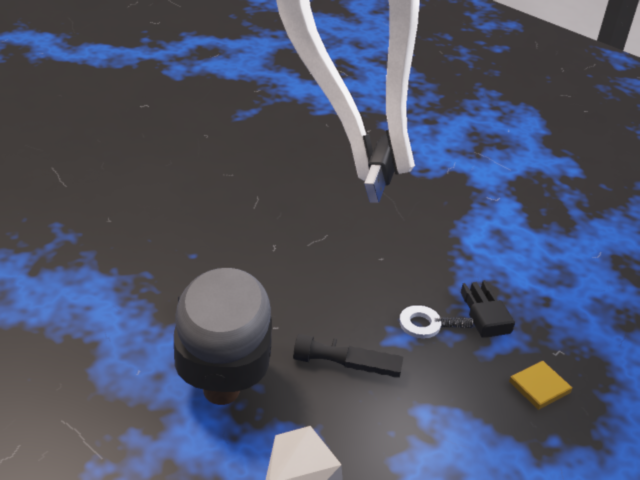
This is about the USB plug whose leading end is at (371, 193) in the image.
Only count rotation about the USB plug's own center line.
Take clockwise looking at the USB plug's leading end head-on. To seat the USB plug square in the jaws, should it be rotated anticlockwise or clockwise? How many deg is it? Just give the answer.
13° anticlockwise
